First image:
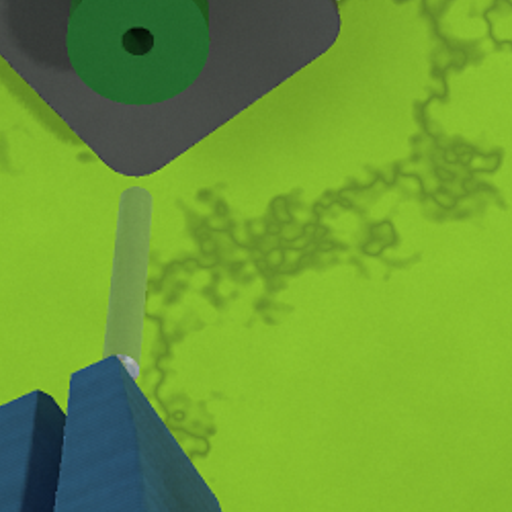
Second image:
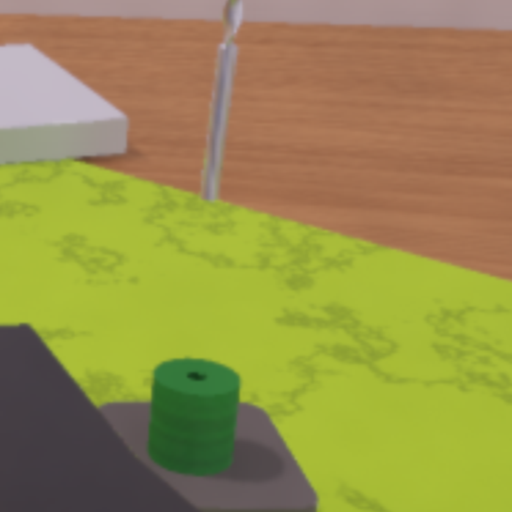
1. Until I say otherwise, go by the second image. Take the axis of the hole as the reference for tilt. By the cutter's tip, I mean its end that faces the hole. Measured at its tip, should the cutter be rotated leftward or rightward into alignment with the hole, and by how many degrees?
Rightward, 2°
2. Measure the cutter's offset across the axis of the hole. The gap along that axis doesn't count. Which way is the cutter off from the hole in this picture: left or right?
left
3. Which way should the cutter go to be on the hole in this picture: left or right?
right
